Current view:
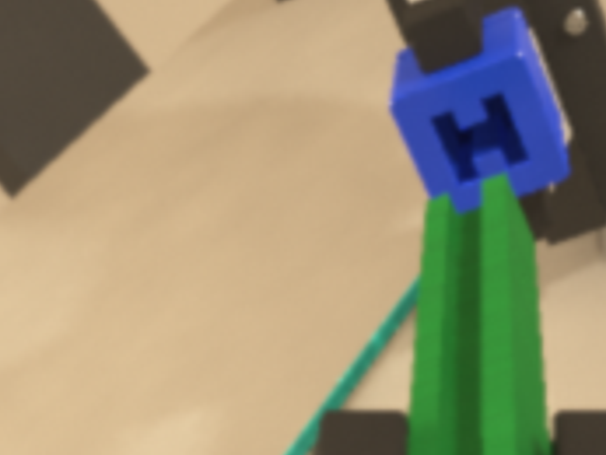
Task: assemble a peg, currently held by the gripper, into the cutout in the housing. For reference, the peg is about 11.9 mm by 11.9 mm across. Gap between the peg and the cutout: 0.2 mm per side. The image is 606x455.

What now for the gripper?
It's lined up and straight, so push it straight in.
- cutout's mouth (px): (480,140)
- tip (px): (481,221)
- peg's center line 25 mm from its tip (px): (480,307)
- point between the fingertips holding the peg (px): (480,449)
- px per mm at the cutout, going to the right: 6.3
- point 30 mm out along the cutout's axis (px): (480,222)
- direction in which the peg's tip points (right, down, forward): [-0.01, -0.53, 0.85]
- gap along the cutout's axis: 29.3 mm
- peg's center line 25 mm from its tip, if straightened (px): (481,307)
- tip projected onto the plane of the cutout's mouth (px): (480,141)
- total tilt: 0°
